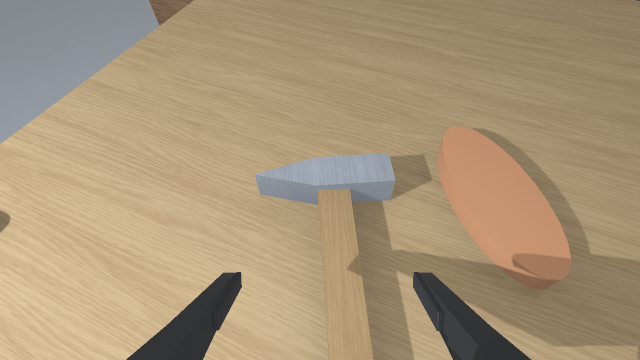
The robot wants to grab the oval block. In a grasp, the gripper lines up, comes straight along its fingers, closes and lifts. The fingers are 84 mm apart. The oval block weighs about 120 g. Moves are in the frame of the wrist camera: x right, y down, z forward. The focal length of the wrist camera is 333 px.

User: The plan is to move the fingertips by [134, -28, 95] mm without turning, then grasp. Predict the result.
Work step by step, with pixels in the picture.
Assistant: Open fingertips: [442, 206] and [551, 206]
Their height above the table: 8 mm
Way in: clear.
The fingers overlap it by 19 mm from their tips.
Width at the pads: 63 mm
Once gripped, the pads press on it about 10° from head-on.
Weight: about 120 g
Center of mass: [493, 197]
The pads can hold that.
Answer: It's held firmly, and lifts cleanly.

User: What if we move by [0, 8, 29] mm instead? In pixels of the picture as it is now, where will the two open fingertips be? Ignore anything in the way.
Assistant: [253, 278] and [399, 278]

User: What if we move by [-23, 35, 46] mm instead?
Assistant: [222, 313] and [356, 313]

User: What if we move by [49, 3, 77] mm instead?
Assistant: [333, 251] and [450, 251]

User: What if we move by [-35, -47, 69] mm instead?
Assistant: [215, 182] and [335, 181]
